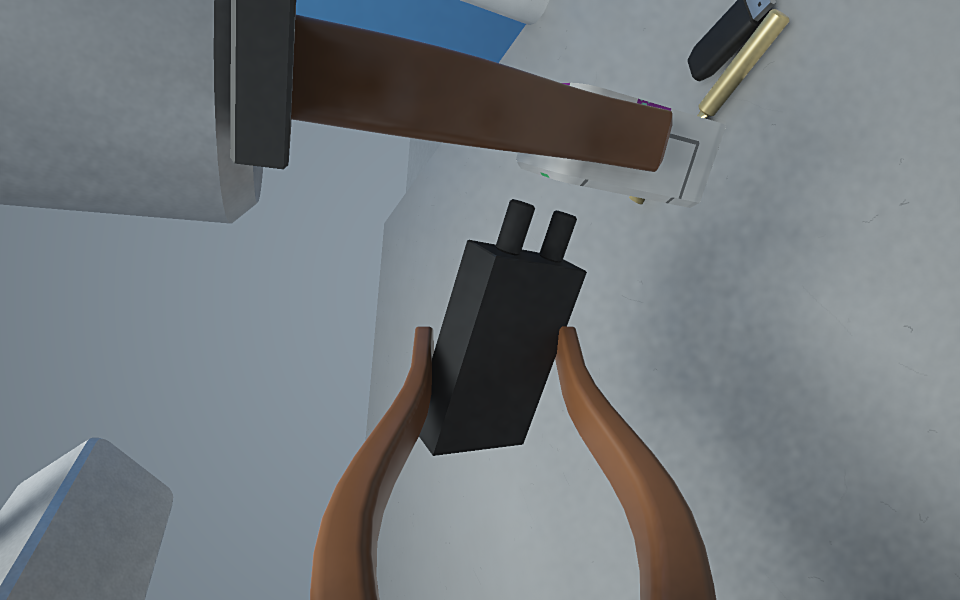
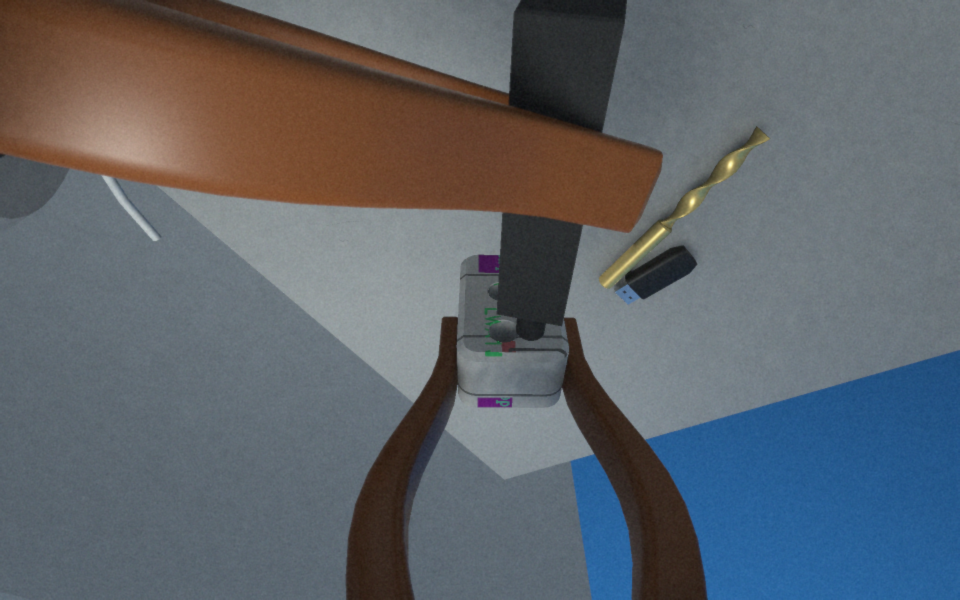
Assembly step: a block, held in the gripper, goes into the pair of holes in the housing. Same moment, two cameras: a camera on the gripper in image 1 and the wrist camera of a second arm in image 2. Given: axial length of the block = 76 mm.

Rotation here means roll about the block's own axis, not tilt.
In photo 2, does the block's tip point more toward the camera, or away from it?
away
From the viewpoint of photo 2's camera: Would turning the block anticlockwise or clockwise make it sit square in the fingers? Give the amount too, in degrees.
anticlockwise, 31°
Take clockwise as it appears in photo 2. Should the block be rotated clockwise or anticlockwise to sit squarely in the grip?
anticlockwise
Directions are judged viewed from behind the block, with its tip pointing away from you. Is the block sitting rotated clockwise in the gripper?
yes
